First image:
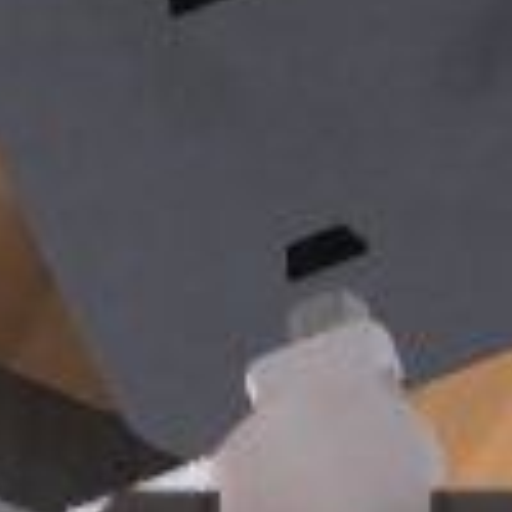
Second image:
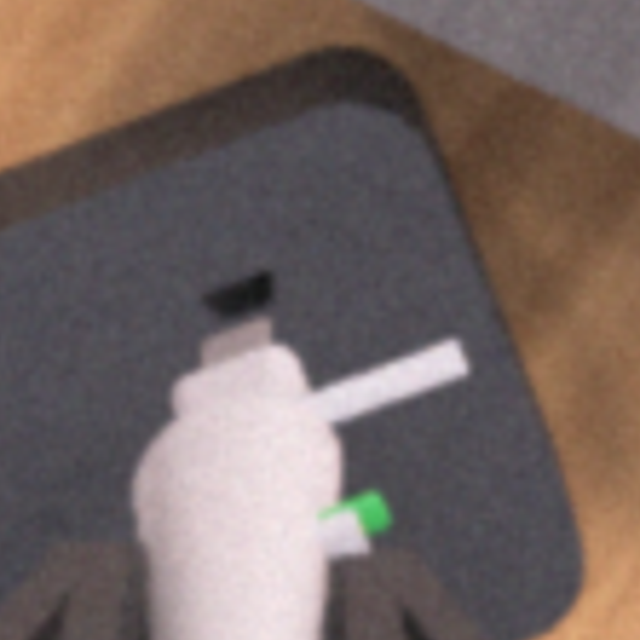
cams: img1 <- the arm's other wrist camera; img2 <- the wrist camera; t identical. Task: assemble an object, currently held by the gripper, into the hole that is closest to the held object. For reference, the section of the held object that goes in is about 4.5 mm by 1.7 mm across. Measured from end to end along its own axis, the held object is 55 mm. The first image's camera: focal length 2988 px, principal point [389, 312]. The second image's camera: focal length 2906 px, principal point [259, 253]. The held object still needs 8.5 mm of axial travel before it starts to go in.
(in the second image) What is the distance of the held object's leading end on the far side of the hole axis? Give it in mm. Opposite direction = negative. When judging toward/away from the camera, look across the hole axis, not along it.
0
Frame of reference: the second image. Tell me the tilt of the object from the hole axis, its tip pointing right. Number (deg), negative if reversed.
0
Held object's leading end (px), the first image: [324, 301]
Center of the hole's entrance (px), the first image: [322, 250]
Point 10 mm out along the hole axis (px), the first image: [323, 309]
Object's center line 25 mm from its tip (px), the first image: [323, 477]
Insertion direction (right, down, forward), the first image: [-0.02, -0.33, 0.94]
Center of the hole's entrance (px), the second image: [242, 297]
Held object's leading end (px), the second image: [240, 334]
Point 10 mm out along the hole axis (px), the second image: [241, 343]
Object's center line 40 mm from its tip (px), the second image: [236, 583]
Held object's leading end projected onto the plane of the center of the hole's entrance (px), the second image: [241, 295]
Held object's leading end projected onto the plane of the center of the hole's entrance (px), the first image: [323, 252]
